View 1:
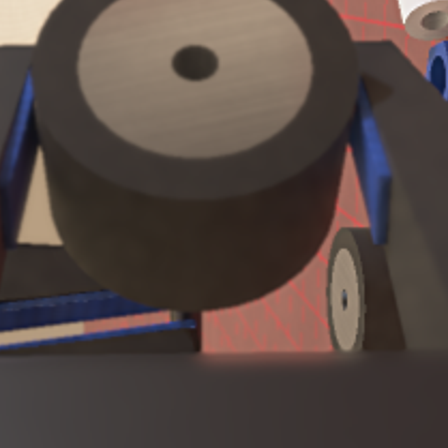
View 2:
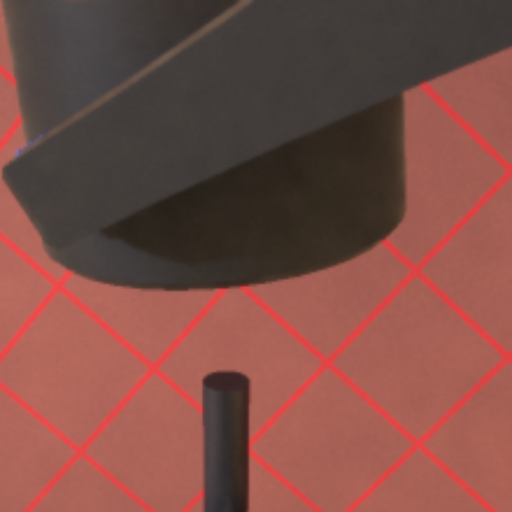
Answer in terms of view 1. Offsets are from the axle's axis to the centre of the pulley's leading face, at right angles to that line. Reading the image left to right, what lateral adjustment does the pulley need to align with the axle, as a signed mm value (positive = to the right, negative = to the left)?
-0.9 mm
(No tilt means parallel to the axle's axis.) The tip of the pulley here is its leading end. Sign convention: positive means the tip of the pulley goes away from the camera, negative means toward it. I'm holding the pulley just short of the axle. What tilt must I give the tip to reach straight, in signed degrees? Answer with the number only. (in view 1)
5
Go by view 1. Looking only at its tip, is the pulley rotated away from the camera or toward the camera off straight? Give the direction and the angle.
Toward the camera, 5°
